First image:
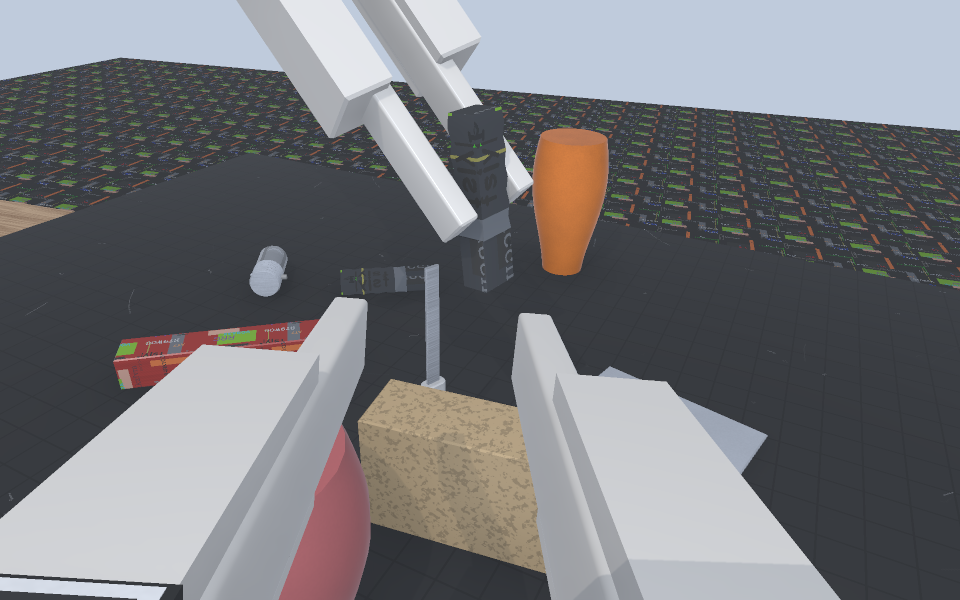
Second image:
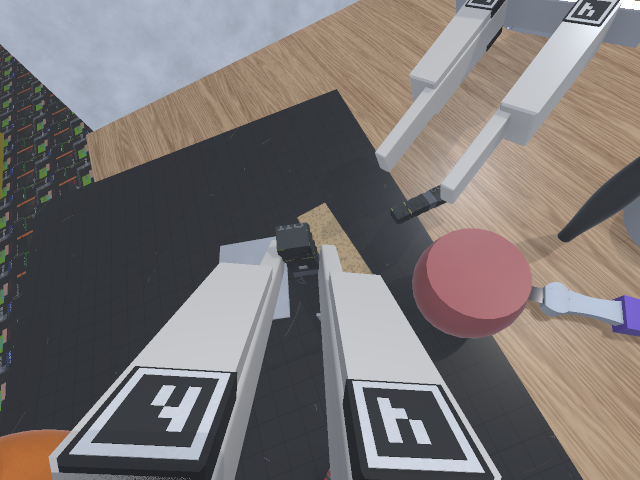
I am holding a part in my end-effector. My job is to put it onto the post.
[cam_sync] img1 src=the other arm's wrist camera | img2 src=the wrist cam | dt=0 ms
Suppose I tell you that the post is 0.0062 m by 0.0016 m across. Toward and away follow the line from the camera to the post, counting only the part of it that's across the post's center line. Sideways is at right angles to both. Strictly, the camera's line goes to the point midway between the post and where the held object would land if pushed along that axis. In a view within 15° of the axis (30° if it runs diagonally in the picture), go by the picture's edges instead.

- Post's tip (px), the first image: [431, 266]
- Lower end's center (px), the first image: [489, 281]
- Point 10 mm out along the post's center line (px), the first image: [431, 242]
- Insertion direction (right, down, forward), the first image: [-0.03, 0.88, 0.48]
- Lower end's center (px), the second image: [311, 274]
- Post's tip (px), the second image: [321, 314]
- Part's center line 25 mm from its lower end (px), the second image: [305, 261]
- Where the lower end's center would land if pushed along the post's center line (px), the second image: [311, 274]
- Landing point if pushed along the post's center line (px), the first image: [489, 284]
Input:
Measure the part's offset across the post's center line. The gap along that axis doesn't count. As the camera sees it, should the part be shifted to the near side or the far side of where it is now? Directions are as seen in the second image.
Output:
the near side
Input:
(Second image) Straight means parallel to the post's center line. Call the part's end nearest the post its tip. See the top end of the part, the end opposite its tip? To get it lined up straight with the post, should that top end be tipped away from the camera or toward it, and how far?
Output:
Away from the camera, 6 degrees.
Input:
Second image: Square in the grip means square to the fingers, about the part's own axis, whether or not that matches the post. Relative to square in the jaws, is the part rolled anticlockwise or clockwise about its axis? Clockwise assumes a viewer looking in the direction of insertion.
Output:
Anticlockwise
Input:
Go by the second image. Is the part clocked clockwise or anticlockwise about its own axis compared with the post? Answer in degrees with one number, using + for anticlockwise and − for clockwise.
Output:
9
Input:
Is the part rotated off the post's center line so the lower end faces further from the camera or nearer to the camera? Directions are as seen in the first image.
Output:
Nearer
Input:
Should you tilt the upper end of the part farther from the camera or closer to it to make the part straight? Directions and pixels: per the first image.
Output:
closer
